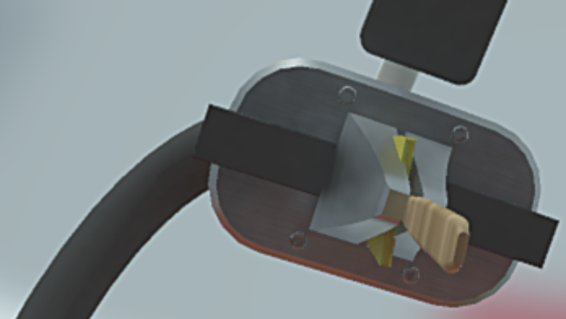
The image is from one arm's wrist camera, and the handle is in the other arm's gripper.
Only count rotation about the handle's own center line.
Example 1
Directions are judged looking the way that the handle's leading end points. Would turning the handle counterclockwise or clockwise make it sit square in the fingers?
counterclockwise
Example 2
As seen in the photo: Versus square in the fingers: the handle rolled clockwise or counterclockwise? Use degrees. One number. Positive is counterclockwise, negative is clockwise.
+8
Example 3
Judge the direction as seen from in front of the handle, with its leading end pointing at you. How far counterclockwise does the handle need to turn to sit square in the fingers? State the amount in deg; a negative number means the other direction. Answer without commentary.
-8
